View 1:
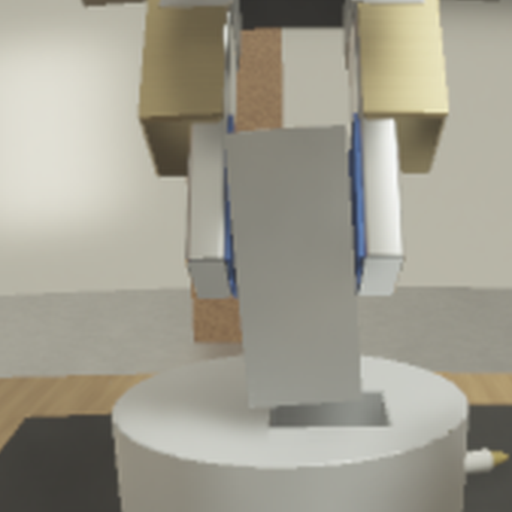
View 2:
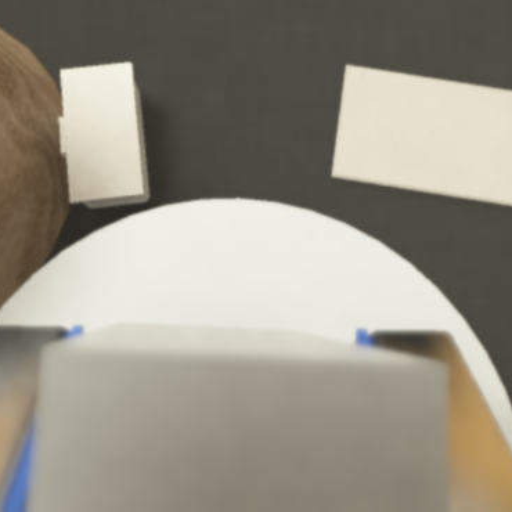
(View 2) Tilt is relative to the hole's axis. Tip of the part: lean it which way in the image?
Right
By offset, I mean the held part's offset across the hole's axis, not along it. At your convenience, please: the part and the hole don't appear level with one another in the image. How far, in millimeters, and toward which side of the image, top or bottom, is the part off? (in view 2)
Toward the top, 4.5 mm
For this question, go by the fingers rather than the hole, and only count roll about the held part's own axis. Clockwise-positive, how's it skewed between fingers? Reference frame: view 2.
+2°
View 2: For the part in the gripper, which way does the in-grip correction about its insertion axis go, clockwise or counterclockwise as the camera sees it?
counterclockwise
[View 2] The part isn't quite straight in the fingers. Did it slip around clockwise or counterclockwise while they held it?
It slipped around clockwise, 2 degrees.
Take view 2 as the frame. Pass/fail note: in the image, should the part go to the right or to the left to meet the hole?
To the left
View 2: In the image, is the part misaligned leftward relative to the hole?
No
